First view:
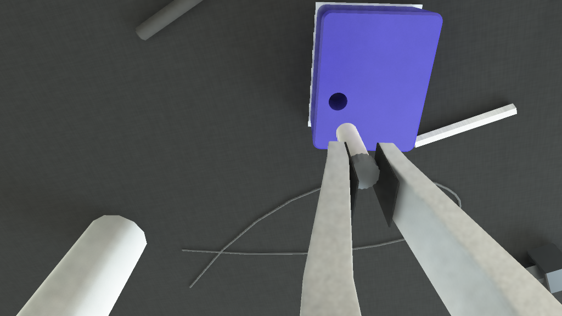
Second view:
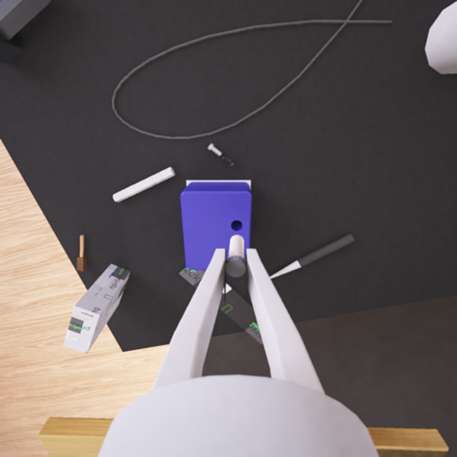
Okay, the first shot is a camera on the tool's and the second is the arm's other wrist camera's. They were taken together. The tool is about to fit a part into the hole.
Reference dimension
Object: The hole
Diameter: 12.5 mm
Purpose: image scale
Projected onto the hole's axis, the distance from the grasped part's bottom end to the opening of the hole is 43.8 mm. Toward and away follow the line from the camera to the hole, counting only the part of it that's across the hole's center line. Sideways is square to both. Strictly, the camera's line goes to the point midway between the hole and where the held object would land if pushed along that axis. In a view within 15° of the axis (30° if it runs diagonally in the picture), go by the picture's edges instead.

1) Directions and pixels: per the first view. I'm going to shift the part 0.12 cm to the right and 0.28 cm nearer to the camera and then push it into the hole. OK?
Yes. It's already straight, so go ahead.
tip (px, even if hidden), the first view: [346, 131]
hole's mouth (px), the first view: [338, 101]
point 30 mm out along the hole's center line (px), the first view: [343, 117]
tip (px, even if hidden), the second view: [237, 240]
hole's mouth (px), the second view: [236, 225]
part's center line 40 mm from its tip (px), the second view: [236, 263]
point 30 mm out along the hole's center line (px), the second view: [236, 237]
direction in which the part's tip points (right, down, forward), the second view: [0.06, -0.40, 0.91]
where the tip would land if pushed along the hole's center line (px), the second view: [236, 222]
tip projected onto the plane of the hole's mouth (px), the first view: [337, 106]
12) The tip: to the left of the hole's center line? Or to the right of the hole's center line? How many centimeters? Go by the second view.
right, 0.01 cm
